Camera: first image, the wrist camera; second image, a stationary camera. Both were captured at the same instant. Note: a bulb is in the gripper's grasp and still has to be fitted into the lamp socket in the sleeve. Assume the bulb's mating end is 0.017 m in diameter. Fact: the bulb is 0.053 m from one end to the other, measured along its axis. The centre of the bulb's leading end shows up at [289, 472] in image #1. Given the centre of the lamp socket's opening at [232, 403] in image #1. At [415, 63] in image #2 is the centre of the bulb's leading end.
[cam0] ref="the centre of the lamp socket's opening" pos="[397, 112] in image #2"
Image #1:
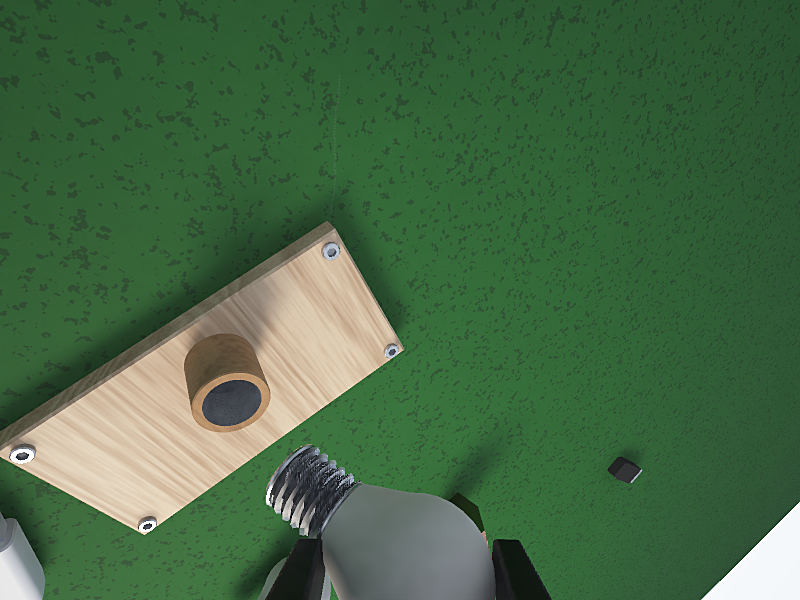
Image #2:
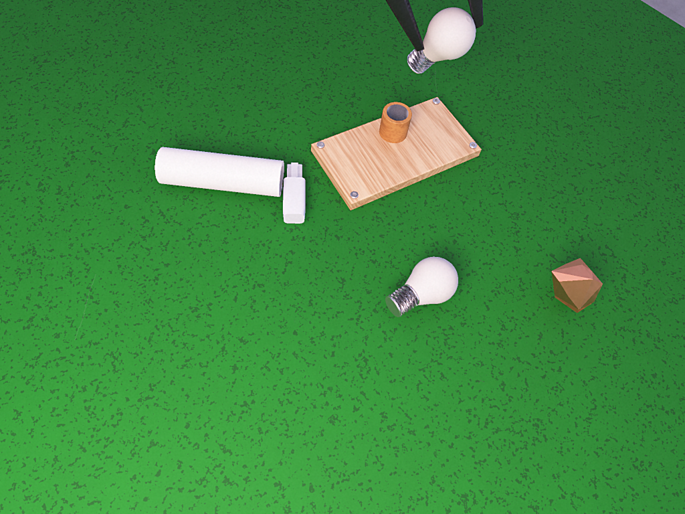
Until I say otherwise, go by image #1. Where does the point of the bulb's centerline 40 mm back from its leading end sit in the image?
[428, 586]
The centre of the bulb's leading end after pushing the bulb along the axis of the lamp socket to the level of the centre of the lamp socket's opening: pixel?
[253, 375]
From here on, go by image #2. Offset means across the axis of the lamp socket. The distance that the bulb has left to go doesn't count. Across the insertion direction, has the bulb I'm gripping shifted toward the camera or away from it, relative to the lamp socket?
It has shifted away from the camera.
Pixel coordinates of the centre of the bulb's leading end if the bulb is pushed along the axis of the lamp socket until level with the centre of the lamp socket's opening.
[405, 104]
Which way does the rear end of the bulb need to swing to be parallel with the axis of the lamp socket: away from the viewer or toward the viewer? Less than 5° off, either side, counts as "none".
none
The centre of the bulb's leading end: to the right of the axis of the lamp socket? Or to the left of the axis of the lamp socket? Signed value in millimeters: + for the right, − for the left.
5
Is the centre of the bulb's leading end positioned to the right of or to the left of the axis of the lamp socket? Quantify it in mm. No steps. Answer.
right, 5 mm
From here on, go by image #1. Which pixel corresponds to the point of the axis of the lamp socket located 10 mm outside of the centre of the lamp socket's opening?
[238, 424]
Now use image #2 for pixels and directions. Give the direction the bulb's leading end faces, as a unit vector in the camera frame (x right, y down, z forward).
[-0.55, 0.25, 0.80]
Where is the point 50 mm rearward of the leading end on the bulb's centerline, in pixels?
[465, 22]
